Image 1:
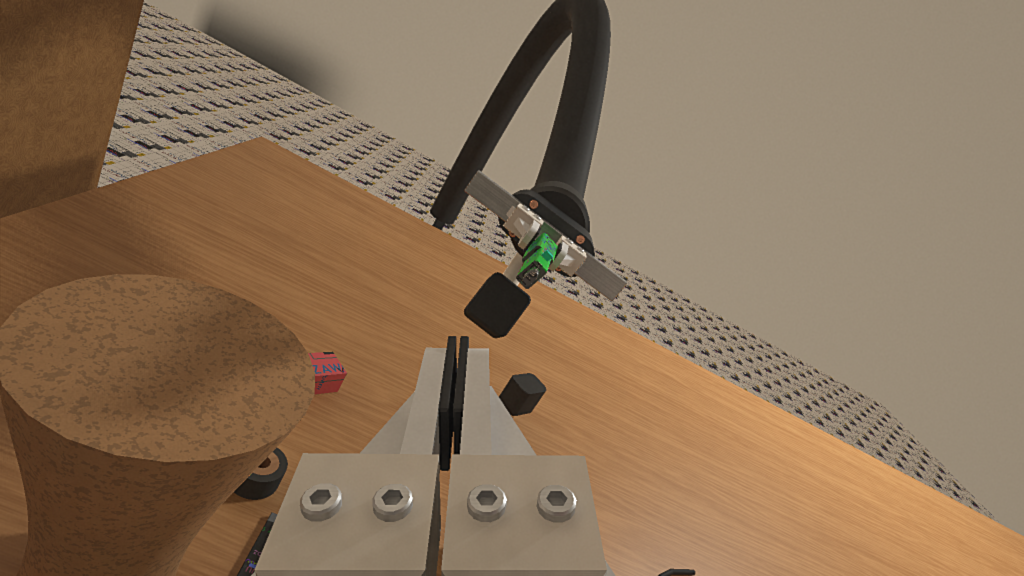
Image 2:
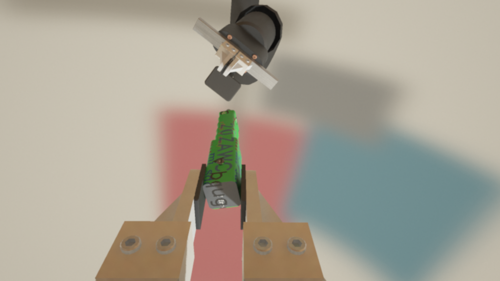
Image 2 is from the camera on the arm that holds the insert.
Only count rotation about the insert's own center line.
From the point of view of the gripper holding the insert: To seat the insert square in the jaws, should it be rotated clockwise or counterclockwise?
Clockwise
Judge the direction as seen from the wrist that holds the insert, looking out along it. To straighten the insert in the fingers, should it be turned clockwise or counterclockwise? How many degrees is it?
11° clockwise
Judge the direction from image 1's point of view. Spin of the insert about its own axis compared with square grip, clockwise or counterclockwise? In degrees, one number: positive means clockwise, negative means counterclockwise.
11
